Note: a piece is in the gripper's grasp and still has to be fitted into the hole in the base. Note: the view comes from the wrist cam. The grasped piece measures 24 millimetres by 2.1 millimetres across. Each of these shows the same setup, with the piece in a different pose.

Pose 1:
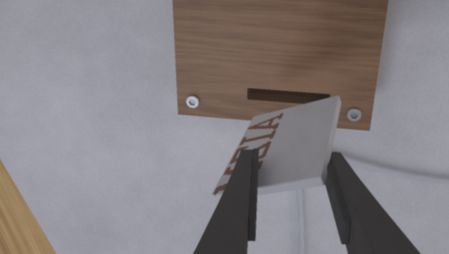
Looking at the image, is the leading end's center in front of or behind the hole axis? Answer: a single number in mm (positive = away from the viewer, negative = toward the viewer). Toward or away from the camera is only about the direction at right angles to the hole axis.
-6
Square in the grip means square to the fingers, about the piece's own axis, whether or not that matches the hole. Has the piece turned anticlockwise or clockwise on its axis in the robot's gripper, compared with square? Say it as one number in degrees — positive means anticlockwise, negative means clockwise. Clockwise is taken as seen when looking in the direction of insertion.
25
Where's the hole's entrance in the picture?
[288, 96]
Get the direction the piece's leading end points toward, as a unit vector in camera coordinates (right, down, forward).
[0.28, -0.46, 0.84]

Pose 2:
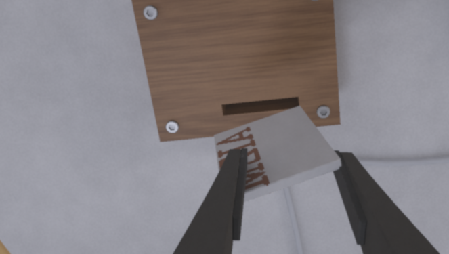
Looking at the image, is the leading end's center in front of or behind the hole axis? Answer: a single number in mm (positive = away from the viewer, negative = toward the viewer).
-6
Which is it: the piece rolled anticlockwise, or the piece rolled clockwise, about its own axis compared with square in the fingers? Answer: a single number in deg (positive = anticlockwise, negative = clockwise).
18
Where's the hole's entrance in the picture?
[260, 106]
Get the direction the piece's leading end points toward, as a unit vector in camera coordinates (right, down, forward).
[-0.14, -0.29, 0.95]

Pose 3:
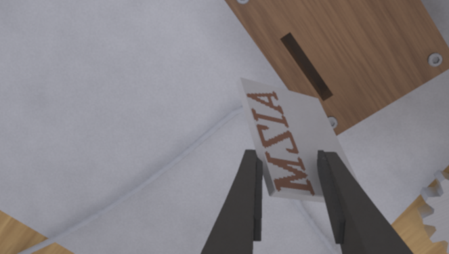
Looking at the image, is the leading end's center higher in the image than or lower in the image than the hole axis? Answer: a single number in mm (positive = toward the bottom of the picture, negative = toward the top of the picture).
-3
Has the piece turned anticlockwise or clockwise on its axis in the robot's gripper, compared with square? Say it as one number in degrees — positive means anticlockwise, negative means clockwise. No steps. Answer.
-30
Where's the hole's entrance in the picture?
[307, 67]
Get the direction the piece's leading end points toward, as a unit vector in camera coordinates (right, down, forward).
[-0.22, -0.68, 0.70]

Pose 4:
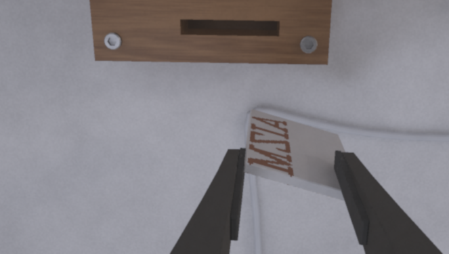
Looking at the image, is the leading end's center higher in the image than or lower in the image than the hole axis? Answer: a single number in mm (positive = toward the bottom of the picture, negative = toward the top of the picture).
25
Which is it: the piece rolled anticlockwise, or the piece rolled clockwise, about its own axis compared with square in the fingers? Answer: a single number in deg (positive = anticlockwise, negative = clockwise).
-16
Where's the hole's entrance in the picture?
[229, 27]
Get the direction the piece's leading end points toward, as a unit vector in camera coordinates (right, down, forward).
[0.03, -0.28, 0.96]
